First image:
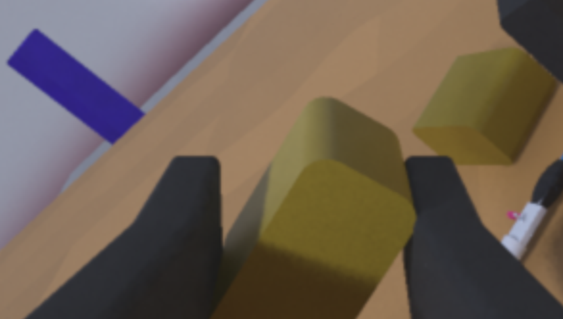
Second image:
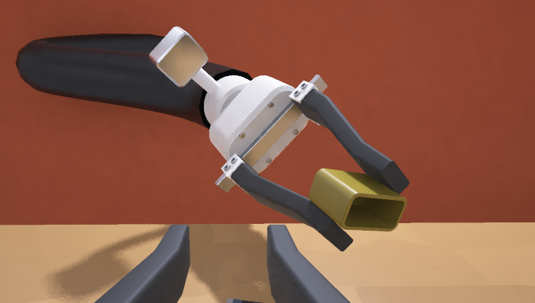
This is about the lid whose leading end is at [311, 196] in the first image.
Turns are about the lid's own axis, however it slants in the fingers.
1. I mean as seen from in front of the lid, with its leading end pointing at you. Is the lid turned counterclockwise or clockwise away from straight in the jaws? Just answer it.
counterclockwise
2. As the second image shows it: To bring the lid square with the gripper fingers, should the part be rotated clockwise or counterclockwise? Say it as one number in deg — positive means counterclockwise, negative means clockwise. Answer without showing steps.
-31
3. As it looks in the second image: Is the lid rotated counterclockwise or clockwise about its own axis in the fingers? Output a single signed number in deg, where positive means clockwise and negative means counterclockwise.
-31
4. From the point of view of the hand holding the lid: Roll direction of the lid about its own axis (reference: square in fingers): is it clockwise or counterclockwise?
clockwise
